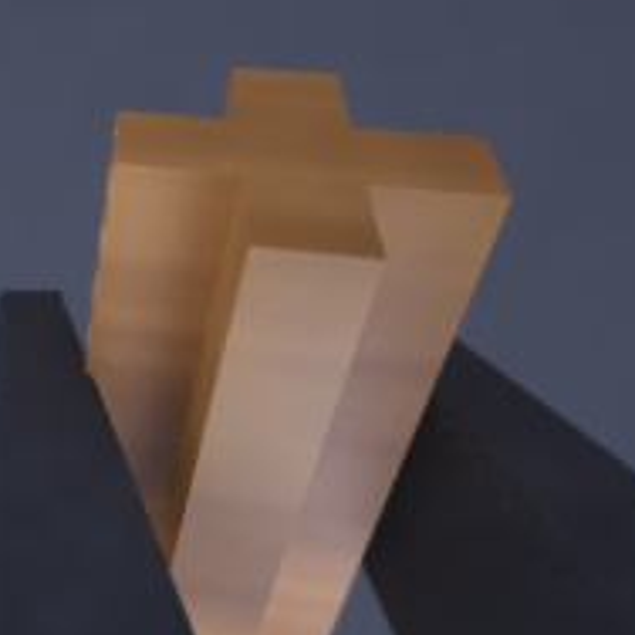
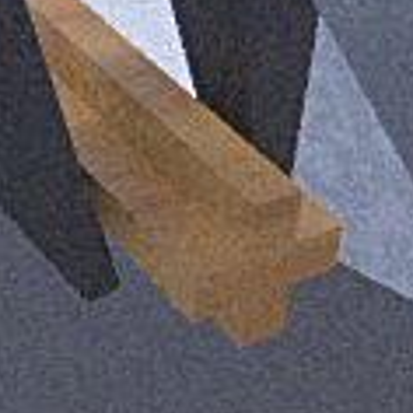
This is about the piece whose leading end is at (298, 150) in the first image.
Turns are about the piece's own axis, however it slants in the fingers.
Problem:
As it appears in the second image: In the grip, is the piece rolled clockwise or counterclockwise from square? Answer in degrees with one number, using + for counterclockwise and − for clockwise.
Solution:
-16.1
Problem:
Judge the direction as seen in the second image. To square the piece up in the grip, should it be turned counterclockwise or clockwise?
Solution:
counterclockwise
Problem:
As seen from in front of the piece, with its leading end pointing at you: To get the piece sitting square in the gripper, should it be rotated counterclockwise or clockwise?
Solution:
counterclockwise
